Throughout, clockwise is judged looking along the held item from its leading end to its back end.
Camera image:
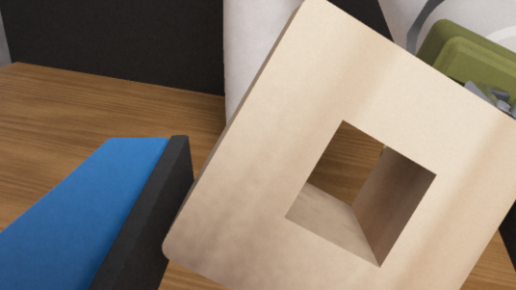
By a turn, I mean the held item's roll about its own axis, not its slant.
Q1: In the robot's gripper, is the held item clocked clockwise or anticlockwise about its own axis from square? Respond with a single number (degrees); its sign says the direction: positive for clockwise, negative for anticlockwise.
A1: -32
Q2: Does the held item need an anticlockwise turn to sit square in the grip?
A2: no
